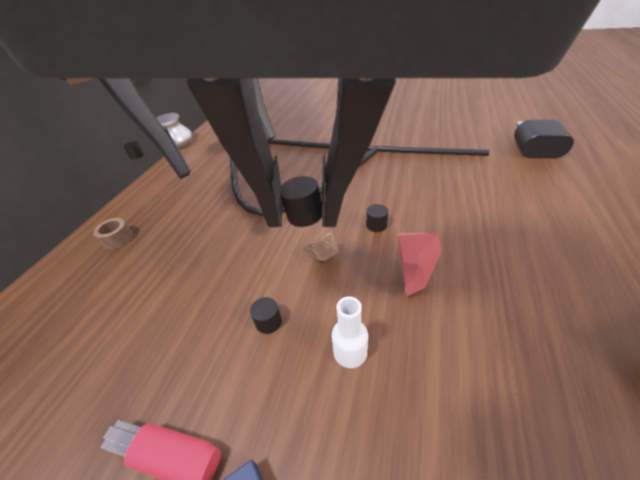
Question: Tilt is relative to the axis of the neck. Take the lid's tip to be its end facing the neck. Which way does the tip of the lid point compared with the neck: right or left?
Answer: Right

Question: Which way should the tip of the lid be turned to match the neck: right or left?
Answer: Left

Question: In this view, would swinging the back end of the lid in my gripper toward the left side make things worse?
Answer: Yes

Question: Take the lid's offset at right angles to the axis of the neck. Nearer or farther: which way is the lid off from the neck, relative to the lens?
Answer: Farther

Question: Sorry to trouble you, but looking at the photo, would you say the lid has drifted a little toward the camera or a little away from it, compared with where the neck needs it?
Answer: away

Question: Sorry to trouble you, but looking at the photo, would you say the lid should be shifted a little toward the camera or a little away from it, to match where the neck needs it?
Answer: toward

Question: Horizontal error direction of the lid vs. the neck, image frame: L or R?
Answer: L
